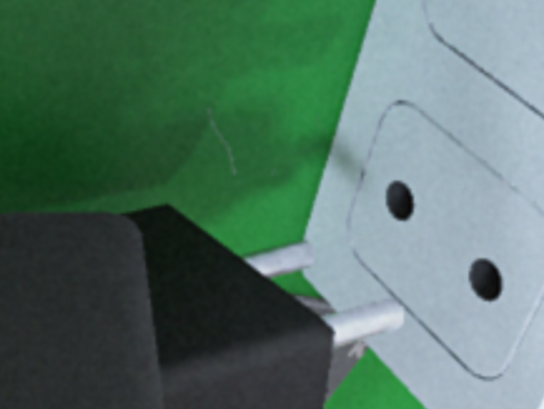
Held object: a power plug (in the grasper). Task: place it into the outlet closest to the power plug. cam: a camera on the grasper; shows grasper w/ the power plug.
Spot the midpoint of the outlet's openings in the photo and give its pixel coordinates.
(441,239)
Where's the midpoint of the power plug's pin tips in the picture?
(349,281)
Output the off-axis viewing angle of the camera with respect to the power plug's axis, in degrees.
53
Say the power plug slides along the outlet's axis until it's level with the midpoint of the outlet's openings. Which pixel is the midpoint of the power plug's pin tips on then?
(430,258)
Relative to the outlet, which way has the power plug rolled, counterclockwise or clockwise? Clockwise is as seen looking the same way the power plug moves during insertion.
Counterclockwise
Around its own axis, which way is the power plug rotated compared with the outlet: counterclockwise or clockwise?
Counterclockwise
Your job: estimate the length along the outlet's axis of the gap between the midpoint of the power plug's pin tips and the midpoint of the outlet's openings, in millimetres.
14.9
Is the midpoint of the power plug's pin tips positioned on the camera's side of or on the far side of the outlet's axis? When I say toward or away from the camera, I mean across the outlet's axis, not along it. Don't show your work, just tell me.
Far side
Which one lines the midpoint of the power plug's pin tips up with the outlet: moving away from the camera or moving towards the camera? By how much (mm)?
3.3 mm towards
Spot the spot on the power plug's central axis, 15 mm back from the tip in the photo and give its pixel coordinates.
(262,305)
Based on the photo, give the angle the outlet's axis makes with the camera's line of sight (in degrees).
49
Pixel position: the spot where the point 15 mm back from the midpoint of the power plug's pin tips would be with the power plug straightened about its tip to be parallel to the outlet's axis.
(261,305)
